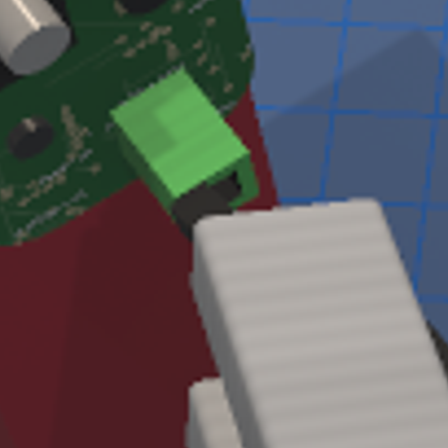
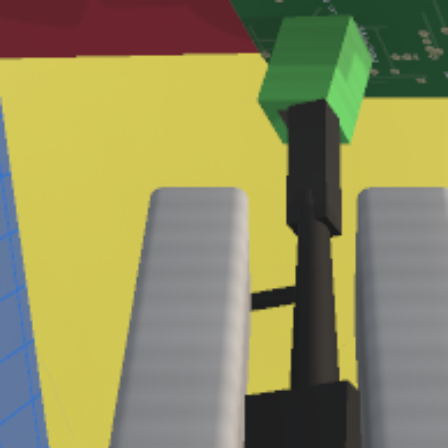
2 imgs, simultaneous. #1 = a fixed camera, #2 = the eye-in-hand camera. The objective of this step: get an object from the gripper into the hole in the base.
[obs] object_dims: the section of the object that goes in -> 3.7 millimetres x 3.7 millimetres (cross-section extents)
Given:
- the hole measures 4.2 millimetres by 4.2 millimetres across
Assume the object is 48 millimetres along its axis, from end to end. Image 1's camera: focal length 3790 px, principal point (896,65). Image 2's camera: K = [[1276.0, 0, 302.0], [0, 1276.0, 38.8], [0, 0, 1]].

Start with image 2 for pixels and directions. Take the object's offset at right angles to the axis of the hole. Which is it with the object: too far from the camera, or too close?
Too close to the camera, 3.4 mm.
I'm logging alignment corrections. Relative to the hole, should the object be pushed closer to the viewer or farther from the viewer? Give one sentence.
It should be pushed farther from the viewer.
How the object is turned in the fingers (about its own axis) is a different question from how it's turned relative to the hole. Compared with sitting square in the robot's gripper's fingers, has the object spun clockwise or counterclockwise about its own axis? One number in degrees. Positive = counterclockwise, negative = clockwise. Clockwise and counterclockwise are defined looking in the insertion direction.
22
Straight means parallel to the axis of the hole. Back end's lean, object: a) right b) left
a
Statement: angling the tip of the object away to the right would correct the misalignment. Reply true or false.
true
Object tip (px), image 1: (191,206)
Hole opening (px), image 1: (218,195)
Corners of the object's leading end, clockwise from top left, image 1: (166,206), (202,179), (215,206), (180,233)
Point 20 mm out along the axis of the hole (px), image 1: (350,366)
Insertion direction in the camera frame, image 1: [-0.61, -0.68, 0.40]
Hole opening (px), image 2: (304,122)
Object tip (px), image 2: (313,111)
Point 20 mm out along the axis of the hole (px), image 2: (248,311)
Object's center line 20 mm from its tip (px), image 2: (315,312)
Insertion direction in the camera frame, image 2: [0.24, -0.78, 0.58]
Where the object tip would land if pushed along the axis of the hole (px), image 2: (315,105)
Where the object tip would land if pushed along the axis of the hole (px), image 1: (186,200)
